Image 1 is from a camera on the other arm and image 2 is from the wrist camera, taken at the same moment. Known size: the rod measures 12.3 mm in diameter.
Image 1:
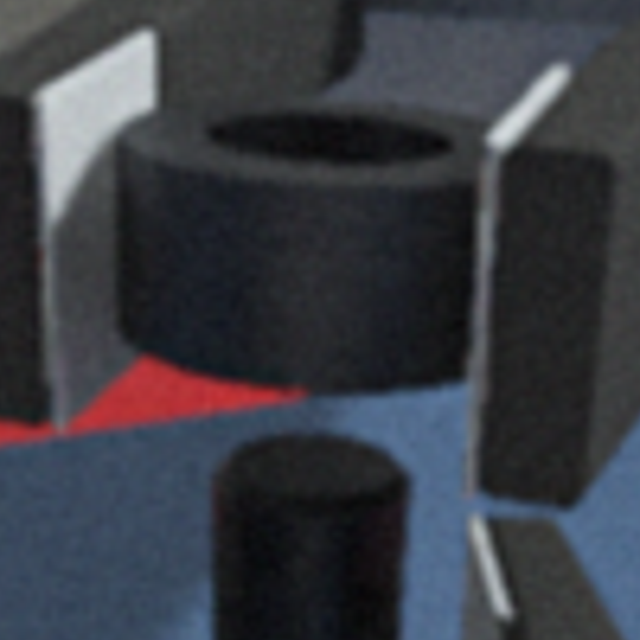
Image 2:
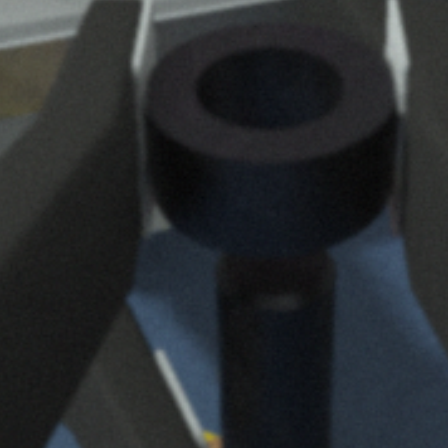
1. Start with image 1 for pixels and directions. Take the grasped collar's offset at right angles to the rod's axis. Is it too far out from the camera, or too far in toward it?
Too far in toward the camera, 2 mm.

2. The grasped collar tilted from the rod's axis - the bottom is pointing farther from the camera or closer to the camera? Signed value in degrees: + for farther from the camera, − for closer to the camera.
-1

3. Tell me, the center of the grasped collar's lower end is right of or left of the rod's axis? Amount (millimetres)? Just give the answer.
0 mm

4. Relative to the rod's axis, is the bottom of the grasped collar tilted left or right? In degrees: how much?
left, 1°

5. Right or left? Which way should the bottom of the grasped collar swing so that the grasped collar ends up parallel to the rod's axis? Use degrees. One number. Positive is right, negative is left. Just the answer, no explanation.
1
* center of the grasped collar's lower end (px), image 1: (315, 332)
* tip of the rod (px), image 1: (312, 462)
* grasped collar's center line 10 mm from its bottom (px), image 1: (327, 157)
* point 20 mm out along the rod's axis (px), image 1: (326, 127)
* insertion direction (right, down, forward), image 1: [-0.01, 0.87, 0.48]
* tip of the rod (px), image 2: (275, 262)
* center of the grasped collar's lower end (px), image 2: (272, 181)
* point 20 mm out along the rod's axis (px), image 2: (276, 92)
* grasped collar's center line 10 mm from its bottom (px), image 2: (270, 96)
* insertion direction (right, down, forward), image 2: [0.00, 0.83, 0.55]
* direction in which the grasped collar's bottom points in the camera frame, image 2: [0.02, 0.82, 0.58]
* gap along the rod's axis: 9 mm
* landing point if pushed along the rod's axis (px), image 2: (272, 251)
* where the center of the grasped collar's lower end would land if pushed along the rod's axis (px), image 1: (309, 473)
